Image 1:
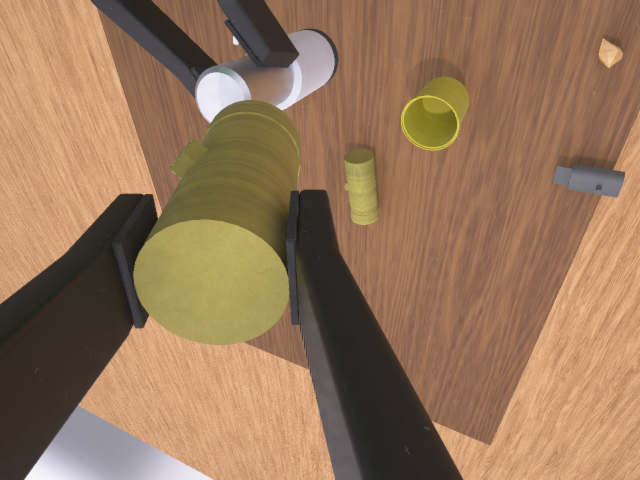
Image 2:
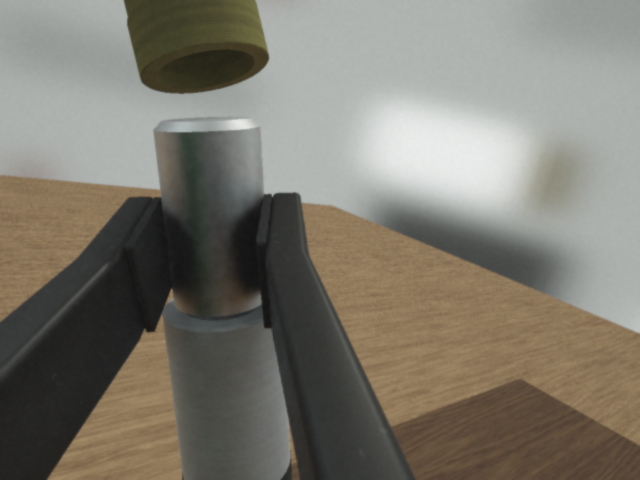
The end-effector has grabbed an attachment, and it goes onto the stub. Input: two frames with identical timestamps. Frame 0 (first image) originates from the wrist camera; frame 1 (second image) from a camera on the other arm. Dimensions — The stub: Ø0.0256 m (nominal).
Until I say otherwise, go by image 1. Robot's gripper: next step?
Tilt the attachment's rear end 11° up in the image and 16° away from the camera, pivoting on its leading end. Move the attachment 21 mm up in the image and 10 mm away from the camera. Then push it straight on.
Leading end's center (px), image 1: [254, 147]
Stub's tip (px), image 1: [220, 100]
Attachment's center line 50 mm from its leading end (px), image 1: [236, 207]
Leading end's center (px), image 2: [206, 70]
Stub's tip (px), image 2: [207, 119]
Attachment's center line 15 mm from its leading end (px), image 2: [194, 18]
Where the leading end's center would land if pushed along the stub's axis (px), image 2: [210, 115]
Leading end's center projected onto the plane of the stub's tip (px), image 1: [267, 138]

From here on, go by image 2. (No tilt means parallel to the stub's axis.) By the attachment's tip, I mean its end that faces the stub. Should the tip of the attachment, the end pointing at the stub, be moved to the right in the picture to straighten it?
No

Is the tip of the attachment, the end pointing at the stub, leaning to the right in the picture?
Yes

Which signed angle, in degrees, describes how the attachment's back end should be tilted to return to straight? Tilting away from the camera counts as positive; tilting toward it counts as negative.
-18°

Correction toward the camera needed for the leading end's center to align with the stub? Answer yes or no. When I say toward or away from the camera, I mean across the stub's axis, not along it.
Yes

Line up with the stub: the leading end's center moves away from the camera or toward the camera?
Toward
